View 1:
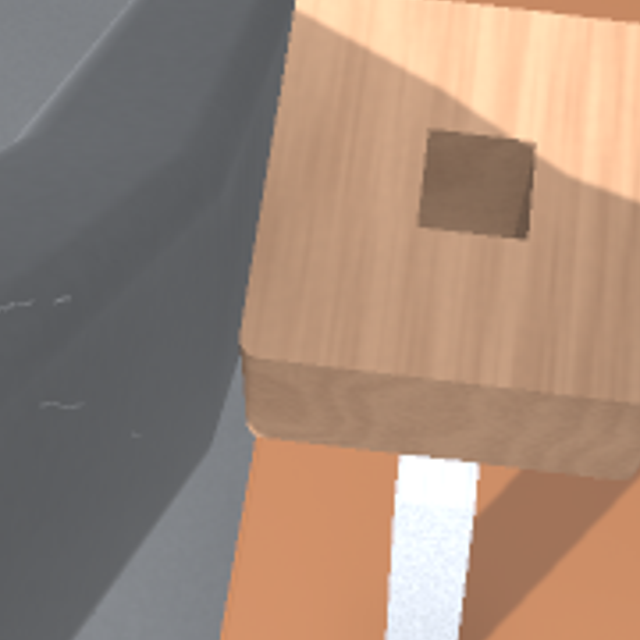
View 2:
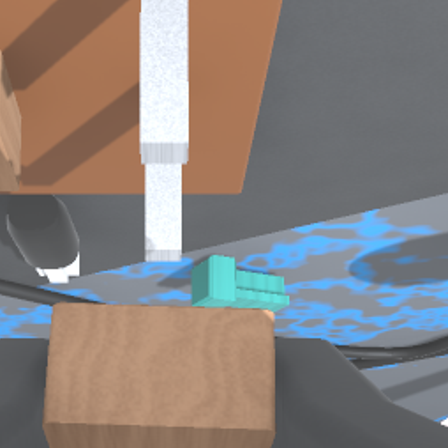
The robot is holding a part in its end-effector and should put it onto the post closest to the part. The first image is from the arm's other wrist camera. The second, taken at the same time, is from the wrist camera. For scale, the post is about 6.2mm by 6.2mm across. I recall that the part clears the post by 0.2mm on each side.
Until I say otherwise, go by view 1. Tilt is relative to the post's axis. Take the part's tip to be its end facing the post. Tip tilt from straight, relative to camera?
11° away from the camera.

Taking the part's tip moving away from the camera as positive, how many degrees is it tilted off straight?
11°

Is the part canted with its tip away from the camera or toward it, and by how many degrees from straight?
Tip away from the camera, 11°

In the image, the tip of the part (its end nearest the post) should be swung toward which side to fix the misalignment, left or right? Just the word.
right

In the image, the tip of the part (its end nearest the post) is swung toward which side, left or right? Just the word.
left
